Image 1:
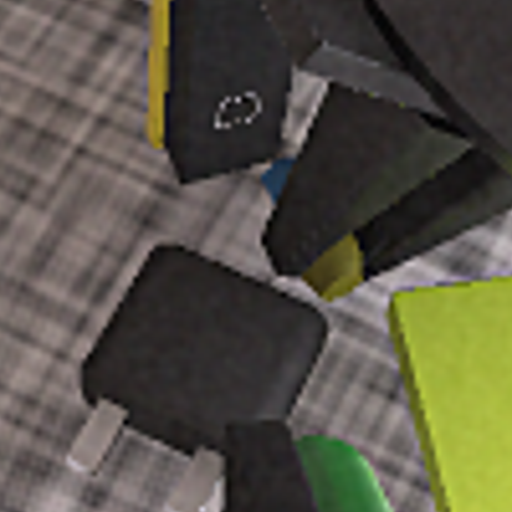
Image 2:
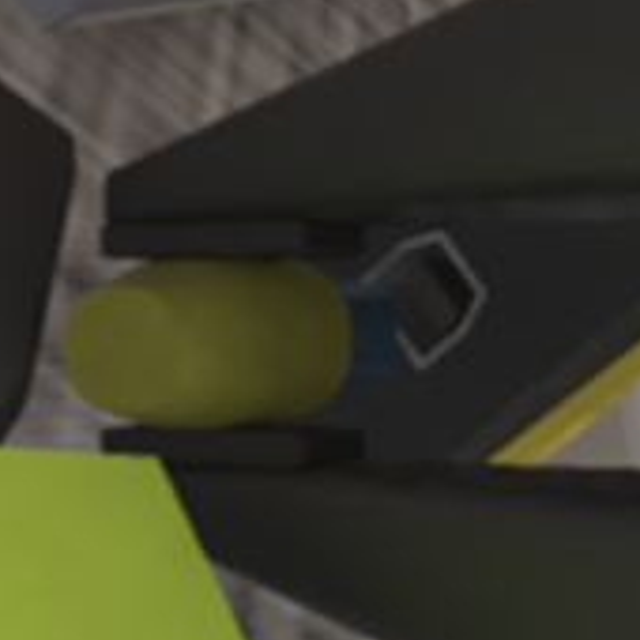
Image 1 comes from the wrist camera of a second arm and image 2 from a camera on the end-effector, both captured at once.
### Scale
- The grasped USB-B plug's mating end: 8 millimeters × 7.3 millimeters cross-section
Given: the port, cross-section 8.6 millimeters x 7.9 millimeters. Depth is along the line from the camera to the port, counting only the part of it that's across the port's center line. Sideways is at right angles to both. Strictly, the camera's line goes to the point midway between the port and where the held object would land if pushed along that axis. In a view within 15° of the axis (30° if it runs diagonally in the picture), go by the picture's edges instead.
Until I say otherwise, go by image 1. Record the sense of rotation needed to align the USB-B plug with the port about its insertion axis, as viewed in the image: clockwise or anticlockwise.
anticlockwise
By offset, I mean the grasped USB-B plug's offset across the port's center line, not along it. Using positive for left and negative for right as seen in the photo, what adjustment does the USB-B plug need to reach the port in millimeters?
+3.7 mm
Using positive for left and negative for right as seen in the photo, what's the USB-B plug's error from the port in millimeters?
-3.7 mm
